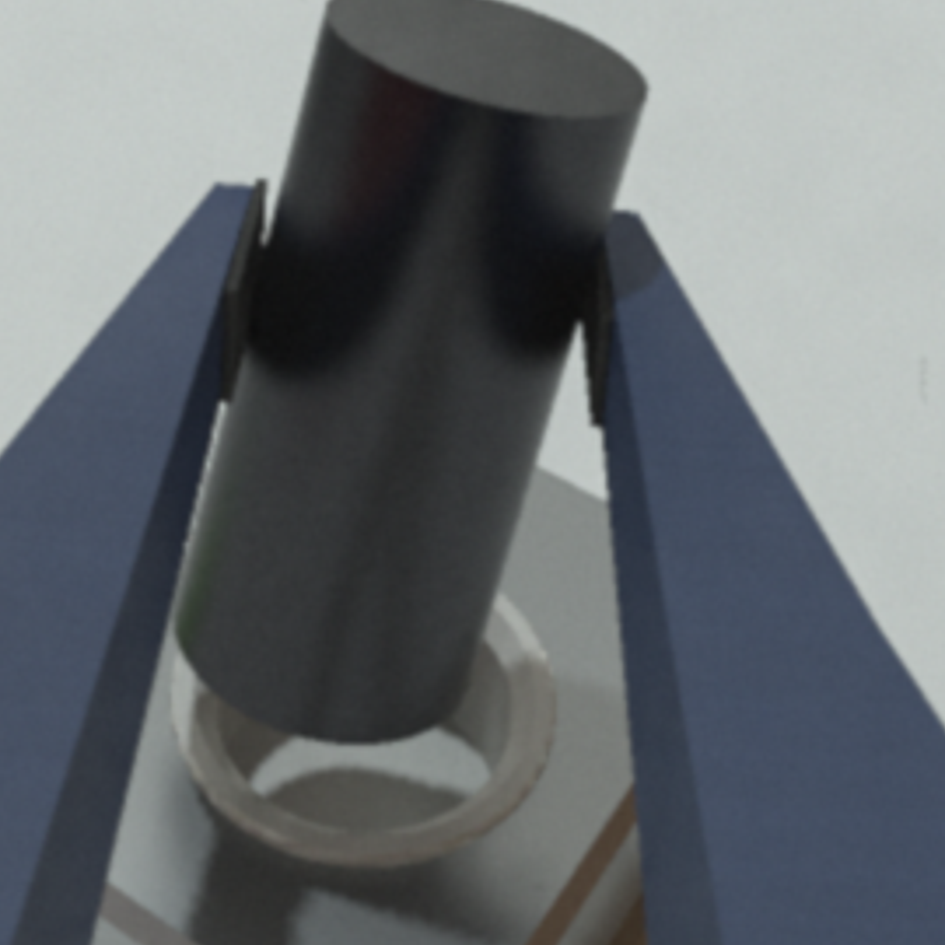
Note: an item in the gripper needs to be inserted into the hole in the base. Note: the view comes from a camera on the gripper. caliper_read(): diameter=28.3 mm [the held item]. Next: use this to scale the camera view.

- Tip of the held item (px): (323, 636)
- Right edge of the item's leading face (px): (471, 669)
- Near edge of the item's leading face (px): (315, 741)
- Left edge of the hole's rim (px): (216, 670)
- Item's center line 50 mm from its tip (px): (459, 146)
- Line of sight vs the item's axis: 54°
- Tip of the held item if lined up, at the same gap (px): (374, 613)
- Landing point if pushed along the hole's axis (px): (316, 707)
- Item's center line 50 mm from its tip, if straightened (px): (367, 189)
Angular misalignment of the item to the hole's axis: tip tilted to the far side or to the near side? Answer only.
Near side
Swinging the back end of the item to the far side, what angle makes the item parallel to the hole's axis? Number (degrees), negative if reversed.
-12
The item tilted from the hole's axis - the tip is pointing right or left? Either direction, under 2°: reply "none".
Left
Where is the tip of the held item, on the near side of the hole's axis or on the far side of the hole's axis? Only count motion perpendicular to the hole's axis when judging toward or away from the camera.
Near side
